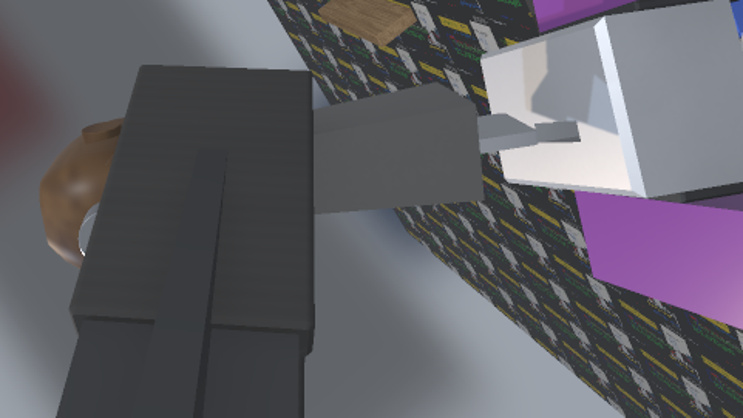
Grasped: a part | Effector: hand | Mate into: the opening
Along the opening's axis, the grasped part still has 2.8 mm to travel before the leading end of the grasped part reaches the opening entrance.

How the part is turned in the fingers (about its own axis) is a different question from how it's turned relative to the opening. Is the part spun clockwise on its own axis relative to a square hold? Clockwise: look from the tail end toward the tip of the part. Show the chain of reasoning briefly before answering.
Across its tip, its midline runs from (520,121) to (521,134)
Square in the fingers, that would run from (522,123) to (520,132)
So it's rolled about 31° counterclockwise
Final answer: no
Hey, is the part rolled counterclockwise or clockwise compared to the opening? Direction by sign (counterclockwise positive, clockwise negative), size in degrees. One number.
-17
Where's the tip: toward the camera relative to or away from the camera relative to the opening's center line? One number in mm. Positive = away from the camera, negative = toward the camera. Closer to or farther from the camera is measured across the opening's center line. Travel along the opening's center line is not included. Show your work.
Tip at (521,127), opening at (556,132)
Gap along the axis ≈ 2.8 mm
Pushed straight in, it lands at (541,124)
Its miss has a component of 12.8 px away from the camera
Scale that way ≈ 3.97 px/mm
Offset = 12.8 / 3.97 = 3.2 mm
Final answer: +3.2
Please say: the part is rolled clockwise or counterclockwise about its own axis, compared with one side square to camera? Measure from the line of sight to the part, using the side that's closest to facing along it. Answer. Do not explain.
clockwise
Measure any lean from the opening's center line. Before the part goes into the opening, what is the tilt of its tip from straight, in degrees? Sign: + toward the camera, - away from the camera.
+3°
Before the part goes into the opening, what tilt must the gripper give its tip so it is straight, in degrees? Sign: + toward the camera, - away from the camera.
-3°
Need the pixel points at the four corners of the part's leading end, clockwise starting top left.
(505,113), (537,130), (538,143), (506,125)
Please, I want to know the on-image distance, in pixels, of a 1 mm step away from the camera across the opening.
4.1
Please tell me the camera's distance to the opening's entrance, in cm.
9.7 cm
